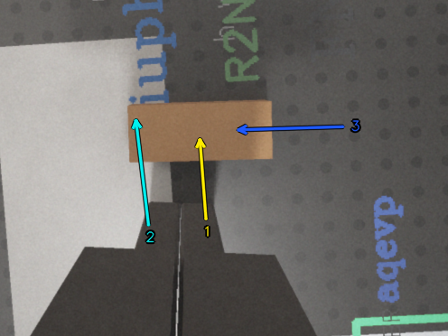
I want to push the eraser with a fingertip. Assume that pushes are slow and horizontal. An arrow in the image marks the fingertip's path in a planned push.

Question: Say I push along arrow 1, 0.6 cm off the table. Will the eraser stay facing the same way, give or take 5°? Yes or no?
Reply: Yes
